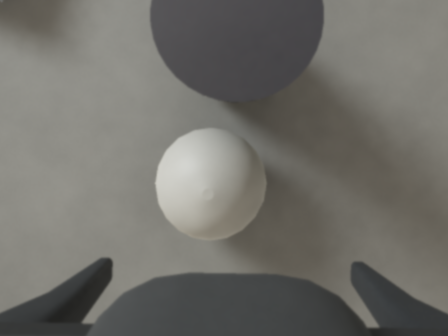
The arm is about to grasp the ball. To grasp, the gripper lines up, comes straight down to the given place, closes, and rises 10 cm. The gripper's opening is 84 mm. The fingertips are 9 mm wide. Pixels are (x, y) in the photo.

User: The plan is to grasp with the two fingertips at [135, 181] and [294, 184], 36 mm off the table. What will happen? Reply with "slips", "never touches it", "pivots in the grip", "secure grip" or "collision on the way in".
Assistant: secure grip
